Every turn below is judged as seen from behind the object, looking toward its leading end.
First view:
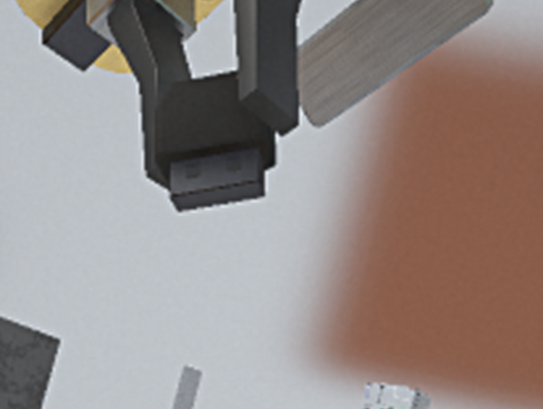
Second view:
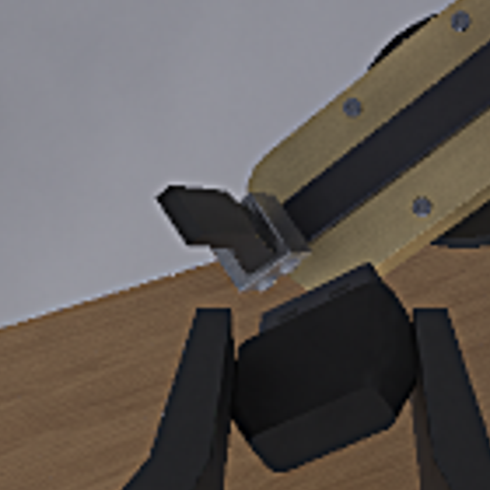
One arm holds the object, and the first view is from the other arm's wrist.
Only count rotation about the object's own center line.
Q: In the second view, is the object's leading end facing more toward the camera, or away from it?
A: away

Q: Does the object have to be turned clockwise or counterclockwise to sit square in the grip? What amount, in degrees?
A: 30 degrees clockwise

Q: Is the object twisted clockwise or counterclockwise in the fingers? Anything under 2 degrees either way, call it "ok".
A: counterclockwise
